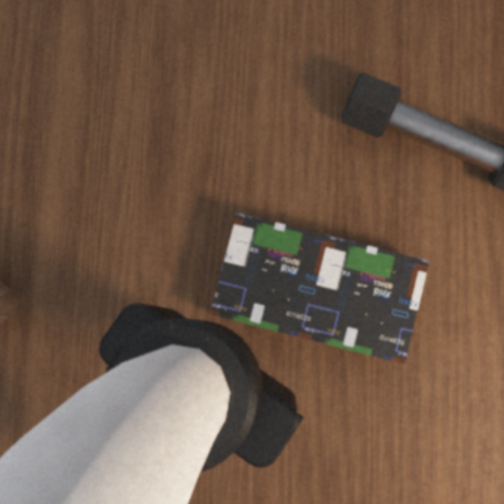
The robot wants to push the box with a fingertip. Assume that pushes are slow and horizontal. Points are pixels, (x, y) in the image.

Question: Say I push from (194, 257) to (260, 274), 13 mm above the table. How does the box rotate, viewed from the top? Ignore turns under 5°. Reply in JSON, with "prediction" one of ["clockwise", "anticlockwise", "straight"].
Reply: {"prediction": "straight"}
